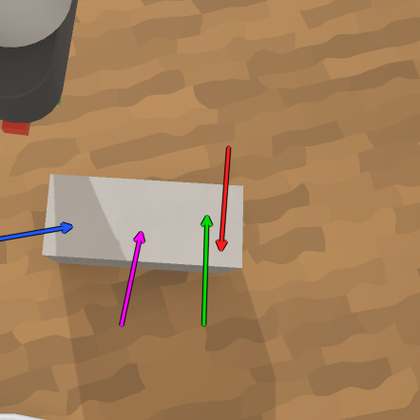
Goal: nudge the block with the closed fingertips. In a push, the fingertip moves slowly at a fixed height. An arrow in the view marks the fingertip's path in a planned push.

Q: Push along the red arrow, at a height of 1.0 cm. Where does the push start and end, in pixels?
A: From (228, 147) to (221, 249)

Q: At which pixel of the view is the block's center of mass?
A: (142, 227)

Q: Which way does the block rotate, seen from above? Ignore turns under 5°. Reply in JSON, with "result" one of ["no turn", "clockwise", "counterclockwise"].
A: {"result": "clockwise"}
